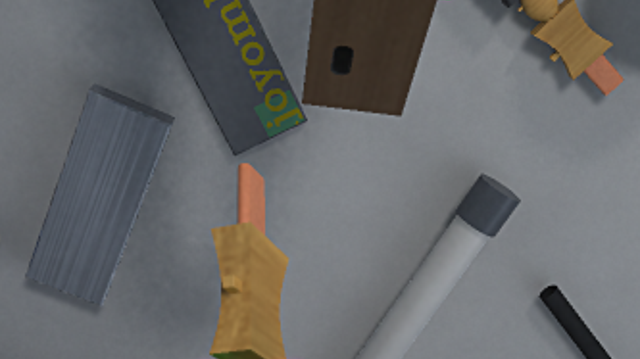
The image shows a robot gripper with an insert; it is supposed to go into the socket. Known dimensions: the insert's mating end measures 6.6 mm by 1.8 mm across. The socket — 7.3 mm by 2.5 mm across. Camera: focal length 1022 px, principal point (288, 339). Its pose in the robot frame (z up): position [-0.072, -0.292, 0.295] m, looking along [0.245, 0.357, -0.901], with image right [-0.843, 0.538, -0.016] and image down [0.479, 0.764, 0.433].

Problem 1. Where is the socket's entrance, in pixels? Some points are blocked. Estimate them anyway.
(341, 60)
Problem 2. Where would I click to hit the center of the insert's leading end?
(251, 173)
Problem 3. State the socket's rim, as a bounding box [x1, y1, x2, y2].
[331, 46, 352, 74]
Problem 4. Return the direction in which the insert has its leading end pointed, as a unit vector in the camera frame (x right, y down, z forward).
[-0.01, -0.96, 0.29]
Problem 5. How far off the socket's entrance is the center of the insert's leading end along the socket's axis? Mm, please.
19.3 mm
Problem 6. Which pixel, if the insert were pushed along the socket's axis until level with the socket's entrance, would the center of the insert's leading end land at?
(268, 51)
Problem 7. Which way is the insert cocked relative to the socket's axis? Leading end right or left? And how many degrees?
Left, 7°
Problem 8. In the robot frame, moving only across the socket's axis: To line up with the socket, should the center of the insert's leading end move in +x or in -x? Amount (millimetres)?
-x, 8.3 mm
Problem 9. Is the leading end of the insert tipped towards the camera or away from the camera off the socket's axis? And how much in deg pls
Away, 1°
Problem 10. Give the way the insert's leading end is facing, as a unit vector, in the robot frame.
[-0.38, -0.63, -0.68]
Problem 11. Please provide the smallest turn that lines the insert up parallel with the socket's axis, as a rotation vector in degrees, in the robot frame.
[2, 4, -5]
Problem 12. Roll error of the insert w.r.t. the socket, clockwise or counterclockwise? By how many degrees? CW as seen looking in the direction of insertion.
Counterclockwise, 24°
